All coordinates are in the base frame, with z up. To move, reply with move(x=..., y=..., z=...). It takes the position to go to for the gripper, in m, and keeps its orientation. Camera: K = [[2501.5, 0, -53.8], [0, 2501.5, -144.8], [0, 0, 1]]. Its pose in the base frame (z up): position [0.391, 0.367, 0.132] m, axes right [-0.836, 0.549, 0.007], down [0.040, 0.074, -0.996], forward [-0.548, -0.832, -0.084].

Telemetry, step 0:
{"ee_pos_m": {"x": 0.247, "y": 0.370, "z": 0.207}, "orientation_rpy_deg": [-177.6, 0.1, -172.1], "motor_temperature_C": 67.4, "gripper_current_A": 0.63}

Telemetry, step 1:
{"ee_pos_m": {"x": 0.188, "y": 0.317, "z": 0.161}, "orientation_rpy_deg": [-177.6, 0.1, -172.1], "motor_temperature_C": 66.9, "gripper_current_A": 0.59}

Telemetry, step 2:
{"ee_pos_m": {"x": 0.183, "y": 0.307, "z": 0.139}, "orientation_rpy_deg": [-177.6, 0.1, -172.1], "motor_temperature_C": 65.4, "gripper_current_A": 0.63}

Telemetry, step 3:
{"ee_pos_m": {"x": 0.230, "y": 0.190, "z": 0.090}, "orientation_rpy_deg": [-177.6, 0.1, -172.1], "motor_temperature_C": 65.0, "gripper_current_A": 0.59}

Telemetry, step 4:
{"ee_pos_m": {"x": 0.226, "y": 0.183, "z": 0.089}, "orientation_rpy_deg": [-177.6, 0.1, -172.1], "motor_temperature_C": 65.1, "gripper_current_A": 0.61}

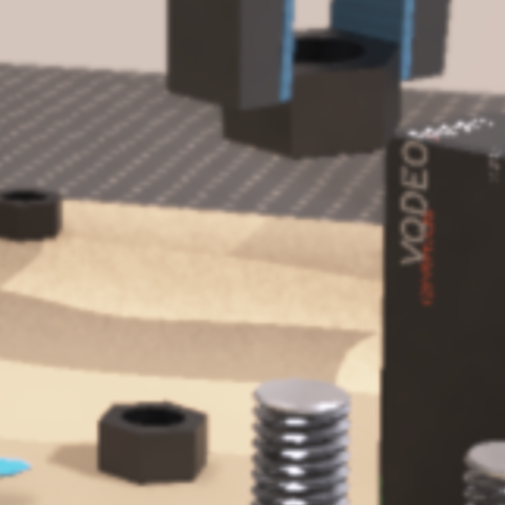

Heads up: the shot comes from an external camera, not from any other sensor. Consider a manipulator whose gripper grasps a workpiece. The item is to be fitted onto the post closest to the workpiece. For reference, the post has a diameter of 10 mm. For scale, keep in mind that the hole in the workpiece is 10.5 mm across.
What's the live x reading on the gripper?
0.226
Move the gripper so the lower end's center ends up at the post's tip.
move(x=0.228, y=0.185, z=0.064)
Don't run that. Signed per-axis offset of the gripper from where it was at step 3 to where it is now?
{"x": -0.004, "y": -0.007, "z": -0.001}
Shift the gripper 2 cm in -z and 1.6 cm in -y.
move(x=0.226, y=0.167, z=0.069)
